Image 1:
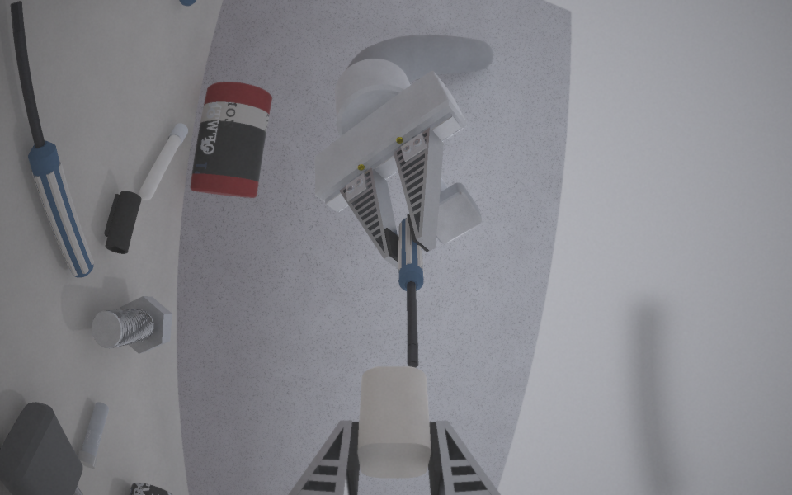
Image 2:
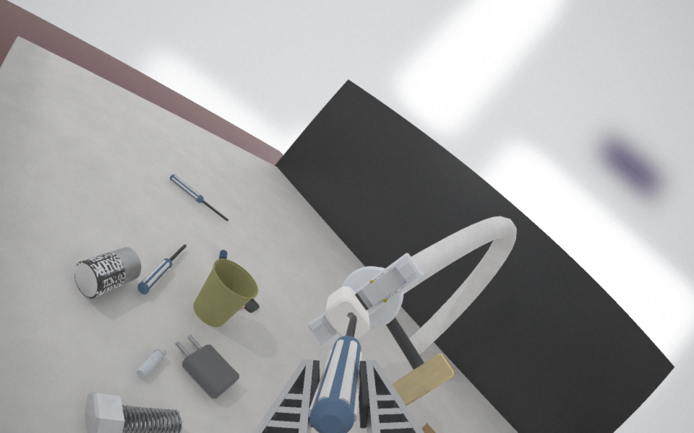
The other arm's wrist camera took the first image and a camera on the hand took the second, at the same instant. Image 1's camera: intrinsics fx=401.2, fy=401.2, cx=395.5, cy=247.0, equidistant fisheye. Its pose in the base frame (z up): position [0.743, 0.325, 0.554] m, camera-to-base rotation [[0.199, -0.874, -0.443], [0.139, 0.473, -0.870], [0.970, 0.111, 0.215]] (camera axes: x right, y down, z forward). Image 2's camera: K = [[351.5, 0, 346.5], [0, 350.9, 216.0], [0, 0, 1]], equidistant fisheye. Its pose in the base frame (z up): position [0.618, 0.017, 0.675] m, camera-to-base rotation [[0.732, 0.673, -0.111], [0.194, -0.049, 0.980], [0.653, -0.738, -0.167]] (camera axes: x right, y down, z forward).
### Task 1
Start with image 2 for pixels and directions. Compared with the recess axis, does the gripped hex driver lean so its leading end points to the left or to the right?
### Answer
Right
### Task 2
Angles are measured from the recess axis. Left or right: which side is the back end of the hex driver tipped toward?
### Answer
Left
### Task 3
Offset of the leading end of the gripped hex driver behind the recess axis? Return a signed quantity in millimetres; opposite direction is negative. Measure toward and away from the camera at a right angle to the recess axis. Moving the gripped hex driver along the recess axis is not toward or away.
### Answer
-3
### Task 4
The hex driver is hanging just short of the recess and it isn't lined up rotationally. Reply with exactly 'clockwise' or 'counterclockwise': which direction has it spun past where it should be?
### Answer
clockwise
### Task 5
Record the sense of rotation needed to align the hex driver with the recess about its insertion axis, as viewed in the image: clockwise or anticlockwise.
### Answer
anticlockwise
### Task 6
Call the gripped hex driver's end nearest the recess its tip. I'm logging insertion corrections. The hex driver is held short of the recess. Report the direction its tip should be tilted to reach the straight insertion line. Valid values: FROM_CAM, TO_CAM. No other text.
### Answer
TO_CAM
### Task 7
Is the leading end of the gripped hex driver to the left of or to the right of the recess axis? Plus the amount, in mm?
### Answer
Right, 2 mm
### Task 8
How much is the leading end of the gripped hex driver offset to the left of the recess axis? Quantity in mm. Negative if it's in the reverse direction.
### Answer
-2
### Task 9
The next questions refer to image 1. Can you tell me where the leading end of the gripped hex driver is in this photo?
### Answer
(413,365)
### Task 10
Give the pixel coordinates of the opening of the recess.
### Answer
(404,390)
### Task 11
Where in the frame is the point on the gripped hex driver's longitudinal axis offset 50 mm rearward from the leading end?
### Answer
(411,290)
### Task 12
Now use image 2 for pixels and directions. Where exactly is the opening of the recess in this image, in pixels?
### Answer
(350,315)
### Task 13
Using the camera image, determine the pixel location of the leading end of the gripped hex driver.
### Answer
(353,318)
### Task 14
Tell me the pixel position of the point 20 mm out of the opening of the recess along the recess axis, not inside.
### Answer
(351,327)
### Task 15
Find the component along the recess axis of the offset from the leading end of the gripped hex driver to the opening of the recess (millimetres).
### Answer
13 mm
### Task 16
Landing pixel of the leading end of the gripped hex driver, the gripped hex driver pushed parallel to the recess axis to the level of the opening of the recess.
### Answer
(353,311)
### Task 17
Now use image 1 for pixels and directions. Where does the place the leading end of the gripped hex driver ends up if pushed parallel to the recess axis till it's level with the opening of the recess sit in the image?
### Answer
(414,393)
